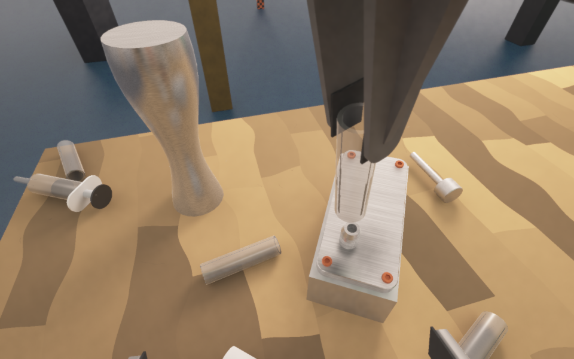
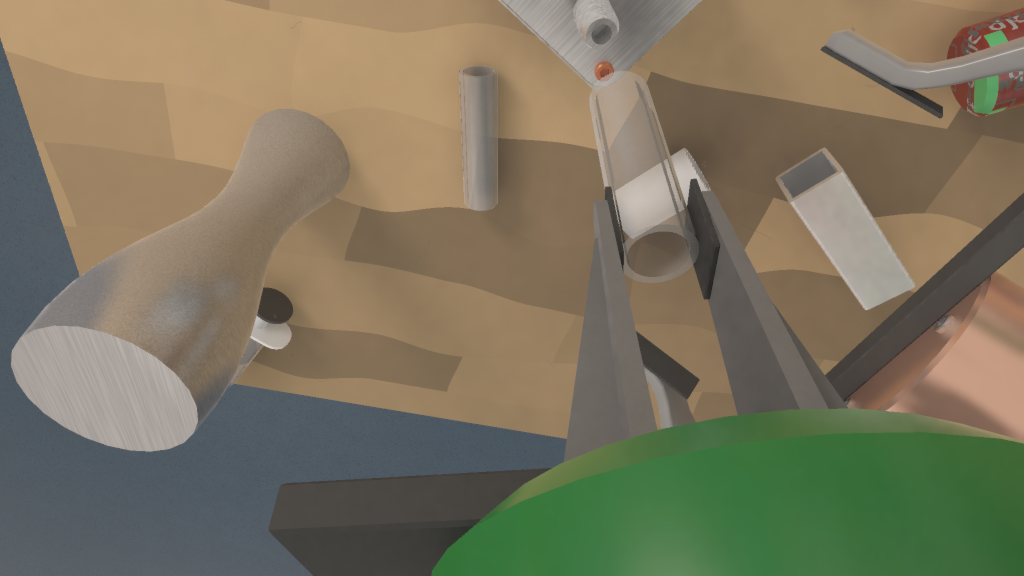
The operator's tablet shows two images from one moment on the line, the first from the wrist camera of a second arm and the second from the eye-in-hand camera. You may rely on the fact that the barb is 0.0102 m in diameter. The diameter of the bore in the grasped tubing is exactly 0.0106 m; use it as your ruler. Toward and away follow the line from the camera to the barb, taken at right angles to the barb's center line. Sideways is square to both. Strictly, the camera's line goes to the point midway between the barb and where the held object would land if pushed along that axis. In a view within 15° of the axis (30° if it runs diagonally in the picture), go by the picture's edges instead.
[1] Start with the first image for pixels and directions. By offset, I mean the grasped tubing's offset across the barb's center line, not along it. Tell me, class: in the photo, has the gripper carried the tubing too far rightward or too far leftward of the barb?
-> It has carried it too far leftward.
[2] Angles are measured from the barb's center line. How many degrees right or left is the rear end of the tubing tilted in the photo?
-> 4° left.
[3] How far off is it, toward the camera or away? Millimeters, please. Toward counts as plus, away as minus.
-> +3.7 mm
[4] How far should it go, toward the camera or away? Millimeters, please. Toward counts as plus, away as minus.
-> -3.7 mm
